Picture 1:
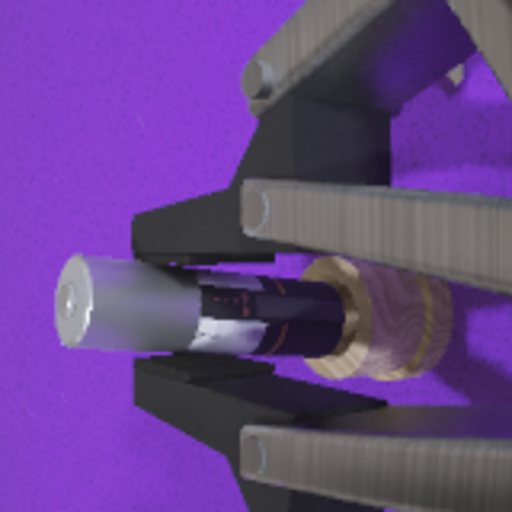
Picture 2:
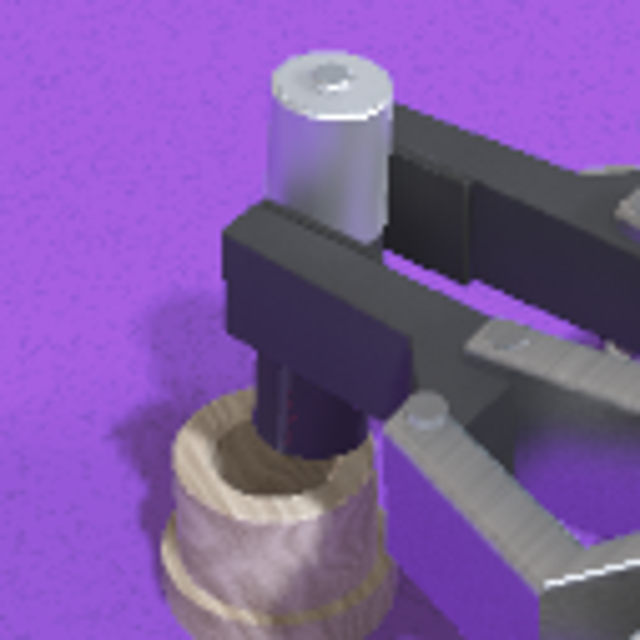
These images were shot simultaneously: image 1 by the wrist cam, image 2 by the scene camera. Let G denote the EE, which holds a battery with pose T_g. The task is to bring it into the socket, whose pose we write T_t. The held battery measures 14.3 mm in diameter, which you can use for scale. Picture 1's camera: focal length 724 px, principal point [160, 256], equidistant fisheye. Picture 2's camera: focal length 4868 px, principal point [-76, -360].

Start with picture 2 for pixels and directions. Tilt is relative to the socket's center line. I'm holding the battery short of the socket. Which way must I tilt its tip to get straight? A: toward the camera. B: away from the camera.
B
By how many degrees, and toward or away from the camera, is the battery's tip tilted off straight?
4 degrees, toward the camera.
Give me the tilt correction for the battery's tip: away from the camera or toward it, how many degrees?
Away from the camera, 4°
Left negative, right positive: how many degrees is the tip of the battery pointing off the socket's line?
-5°
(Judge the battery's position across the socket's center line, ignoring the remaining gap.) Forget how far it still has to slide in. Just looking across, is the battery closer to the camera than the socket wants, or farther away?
closer
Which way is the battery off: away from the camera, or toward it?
toward
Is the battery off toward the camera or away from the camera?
toward the camera
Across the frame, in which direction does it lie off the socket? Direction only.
right
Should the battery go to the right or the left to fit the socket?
It should go to the left.
